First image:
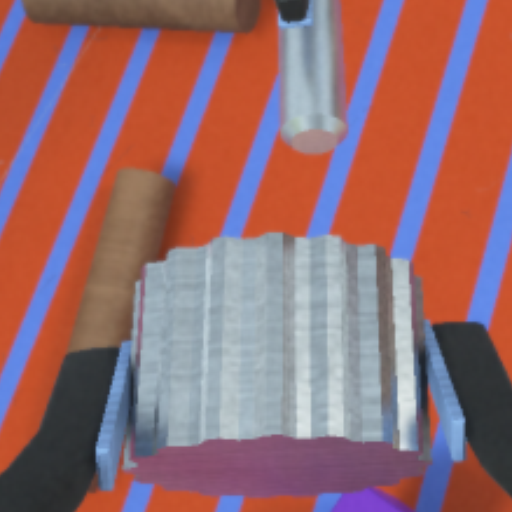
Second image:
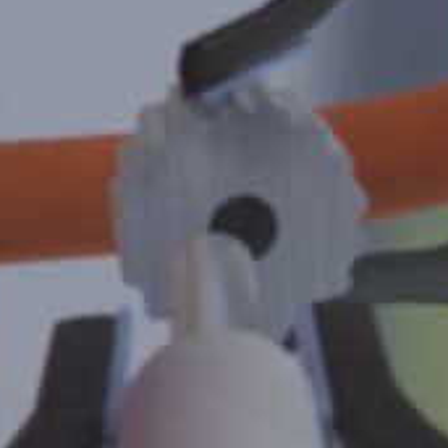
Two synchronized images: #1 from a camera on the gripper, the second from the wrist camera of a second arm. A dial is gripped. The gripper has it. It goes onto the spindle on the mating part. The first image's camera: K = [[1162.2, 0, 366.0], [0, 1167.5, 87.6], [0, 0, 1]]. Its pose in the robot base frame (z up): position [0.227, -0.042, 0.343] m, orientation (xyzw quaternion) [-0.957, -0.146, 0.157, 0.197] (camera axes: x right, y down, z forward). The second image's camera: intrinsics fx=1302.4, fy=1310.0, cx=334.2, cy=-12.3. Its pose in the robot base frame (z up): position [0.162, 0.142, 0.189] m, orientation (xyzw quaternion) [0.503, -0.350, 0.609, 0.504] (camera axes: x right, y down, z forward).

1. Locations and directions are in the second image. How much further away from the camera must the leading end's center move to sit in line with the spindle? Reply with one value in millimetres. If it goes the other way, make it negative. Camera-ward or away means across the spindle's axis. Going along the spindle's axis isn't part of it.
-4
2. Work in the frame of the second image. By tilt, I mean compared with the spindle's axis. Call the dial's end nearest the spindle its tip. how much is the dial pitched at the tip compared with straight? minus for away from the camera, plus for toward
+2.0°
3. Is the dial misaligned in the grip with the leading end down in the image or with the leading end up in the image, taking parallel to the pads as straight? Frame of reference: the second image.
Up
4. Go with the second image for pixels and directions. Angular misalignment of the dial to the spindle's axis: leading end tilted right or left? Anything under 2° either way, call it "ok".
Right
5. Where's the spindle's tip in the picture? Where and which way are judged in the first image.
(314,141)
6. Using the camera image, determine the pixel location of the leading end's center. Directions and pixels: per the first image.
(280,286)
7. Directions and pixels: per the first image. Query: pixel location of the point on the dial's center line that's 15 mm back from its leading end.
(279,420)
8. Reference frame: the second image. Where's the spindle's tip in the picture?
(213,266)
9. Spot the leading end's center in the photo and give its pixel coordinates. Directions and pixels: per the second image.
(243,228)
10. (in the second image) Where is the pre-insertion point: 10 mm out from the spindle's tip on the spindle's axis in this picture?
(211,232)
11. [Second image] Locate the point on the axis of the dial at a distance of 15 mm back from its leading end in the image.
(230,193)
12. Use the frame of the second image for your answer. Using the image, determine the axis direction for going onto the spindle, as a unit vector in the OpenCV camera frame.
[0.11, 0.19, -0.98]
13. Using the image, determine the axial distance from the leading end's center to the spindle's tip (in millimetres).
21
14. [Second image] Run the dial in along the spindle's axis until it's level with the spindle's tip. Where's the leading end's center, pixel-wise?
(250,299)
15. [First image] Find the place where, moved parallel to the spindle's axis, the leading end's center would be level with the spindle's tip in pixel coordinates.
(277,128)
